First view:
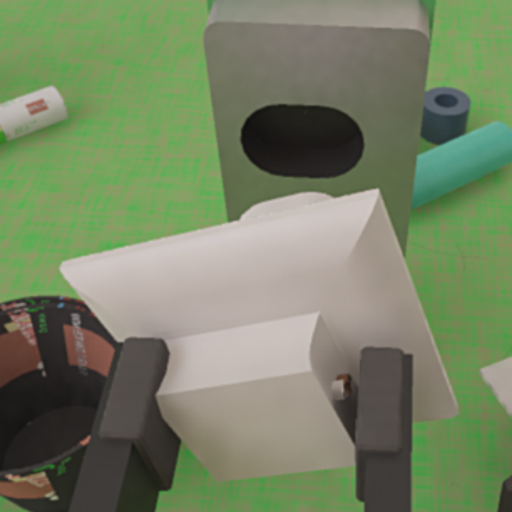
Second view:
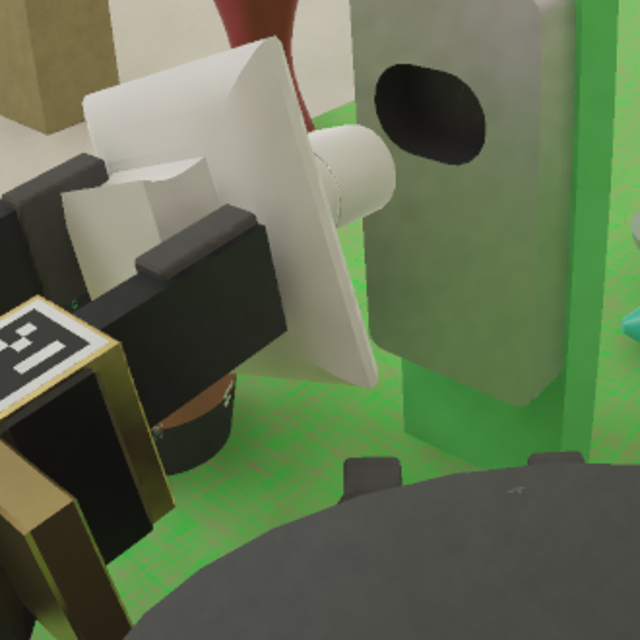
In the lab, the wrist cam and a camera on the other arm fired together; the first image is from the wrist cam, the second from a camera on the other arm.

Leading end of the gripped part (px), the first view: (296, 227)
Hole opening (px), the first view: (302, 143)
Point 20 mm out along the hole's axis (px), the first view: (294, 204)
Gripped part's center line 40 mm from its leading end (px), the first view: (267, 388)
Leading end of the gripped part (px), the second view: (348, 168)
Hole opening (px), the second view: (428, 114)
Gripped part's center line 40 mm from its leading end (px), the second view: (166, 246)
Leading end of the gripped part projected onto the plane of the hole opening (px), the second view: (431, 125)
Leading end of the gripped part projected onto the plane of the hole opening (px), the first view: (305, 151)
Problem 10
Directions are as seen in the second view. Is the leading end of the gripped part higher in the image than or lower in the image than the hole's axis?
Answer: Lower
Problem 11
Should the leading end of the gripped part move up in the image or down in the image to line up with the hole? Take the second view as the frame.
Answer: Up
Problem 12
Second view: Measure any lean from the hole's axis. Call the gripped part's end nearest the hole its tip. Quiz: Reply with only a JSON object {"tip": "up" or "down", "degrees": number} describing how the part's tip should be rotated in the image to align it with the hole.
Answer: {"tip": "up", "degrees": 3}
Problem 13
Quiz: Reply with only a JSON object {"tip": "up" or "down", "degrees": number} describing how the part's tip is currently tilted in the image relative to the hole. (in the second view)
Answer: {"tip": "down", "degrees": 3}
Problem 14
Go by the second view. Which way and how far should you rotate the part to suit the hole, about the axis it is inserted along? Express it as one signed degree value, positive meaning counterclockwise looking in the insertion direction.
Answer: -20°
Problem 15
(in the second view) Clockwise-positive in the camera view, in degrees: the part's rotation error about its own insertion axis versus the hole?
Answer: -20°
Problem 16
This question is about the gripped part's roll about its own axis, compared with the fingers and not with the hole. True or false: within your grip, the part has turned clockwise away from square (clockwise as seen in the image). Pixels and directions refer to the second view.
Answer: False
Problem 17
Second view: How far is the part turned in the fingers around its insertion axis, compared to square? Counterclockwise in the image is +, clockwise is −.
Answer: 18°
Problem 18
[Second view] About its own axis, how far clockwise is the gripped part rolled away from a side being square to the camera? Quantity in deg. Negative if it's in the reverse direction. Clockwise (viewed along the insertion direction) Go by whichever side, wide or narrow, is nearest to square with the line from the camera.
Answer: 11
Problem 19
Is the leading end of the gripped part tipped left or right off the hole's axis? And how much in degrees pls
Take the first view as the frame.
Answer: Right, 2°
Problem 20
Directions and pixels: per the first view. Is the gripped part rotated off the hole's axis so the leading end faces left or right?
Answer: Right
